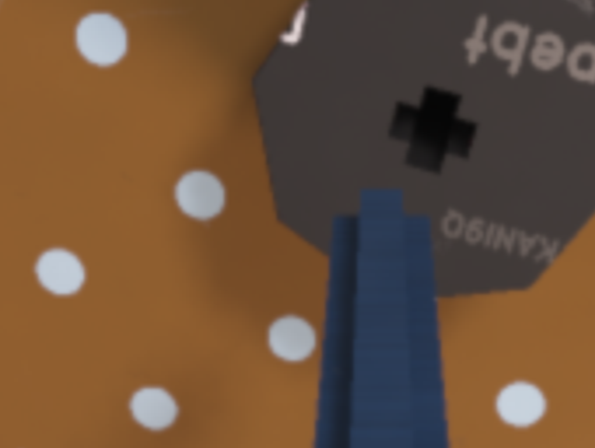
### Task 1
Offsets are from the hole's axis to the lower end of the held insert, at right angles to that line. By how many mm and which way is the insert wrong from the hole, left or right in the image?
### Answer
2.8 mm left

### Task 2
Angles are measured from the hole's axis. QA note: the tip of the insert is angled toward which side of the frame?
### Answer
Left

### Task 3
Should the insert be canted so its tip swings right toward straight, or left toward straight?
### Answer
Right

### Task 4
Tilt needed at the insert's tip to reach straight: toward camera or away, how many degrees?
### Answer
Toward, 2°

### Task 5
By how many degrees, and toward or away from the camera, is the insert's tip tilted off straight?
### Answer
2 degrees, away from the camera.

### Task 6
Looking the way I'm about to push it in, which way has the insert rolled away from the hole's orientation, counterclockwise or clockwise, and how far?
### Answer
Counterclockwise, 14°.

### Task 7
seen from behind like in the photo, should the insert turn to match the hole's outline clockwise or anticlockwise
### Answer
clockwise

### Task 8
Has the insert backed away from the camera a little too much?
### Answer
Yes

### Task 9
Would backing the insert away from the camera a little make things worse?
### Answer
Yes
